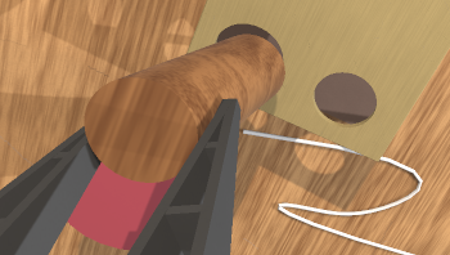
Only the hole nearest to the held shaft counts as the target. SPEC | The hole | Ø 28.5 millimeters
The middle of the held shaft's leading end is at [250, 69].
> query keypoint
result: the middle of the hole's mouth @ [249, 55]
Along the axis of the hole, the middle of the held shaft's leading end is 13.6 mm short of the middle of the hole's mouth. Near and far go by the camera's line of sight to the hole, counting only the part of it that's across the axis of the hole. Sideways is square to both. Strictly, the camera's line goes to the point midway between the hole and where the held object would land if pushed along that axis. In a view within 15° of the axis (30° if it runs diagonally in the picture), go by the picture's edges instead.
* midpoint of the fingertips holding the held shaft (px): [175, 108]
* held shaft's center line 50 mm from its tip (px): [207, 93]
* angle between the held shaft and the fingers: 19°
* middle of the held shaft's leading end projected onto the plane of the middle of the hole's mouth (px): [257, 54]
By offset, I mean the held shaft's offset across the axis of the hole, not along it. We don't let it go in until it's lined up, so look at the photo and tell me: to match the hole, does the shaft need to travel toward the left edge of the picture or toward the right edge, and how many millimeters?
Toward the left edge, 2.9 mm
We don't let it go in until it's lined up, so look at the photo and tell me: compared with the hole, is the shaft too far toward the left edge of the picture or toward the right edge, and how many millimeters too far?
Toward the right edge, 2.9 mm
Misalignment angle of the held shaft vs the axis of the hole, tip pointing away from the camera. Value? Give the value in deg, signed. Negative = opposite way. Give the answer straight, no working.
+14
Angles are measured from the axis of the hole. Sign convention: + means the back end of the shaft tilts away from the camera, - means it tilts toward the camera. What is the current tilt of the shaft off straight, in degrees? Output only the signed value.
-14
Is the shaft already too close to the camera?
Yes
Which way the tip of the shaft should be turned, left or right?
It should be turned to the left.
